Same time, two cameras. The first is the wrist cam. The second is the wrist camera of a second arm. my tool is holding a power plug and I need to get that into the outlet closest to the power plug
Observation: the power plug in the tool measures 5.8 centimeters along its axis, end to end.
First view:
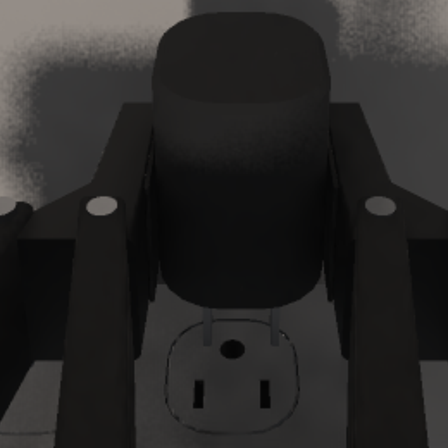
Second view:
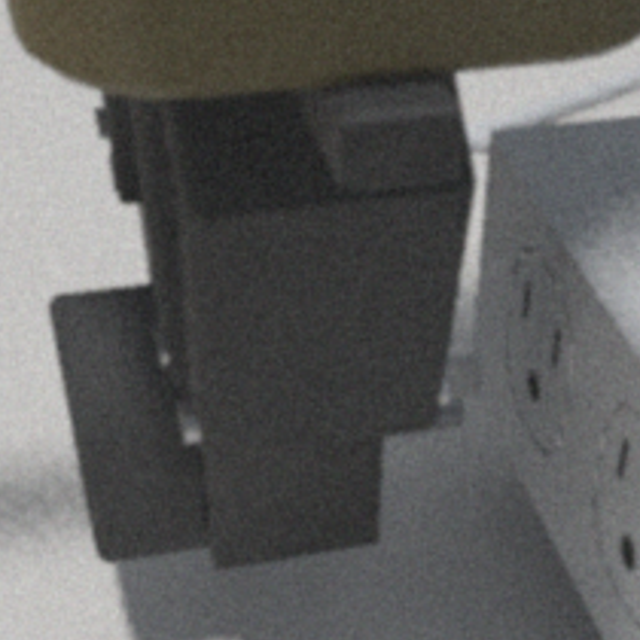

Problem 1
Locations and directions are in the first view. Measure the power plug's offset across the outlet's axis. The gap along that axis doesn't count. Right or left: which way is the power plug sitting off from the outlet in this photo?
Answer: right

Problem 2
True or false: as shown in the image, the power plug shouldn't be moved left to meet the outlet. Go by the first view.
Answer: False

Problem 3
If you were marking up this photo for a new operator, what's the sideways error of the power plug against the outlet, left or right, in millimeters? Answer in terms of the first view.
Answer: Right, 2 mm

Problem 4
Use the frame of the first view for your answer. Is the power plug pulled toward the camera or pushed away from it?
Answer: pushed
